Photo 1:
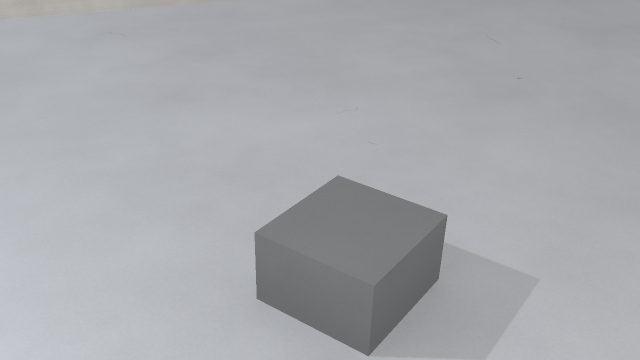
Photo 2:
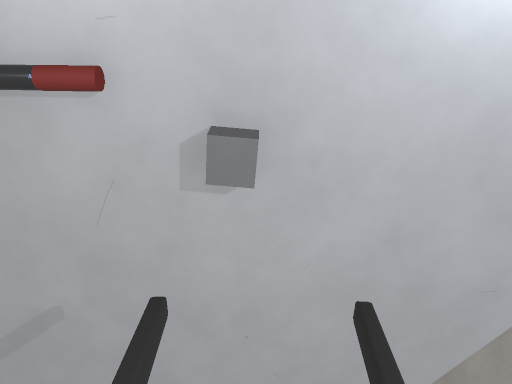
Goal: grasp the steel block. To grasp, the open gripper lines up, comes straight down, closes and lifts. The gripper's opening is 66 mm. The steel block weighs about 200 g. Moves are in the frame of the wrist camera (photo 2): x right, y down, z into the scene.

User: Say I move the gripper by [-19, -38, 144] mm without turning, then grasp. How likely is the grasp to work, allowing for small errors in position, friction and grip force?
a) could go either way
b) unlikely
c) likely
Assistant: b

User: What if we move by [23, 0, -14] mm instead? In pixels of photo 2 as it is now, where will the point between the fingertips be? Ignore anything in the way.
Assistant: [334, 320]
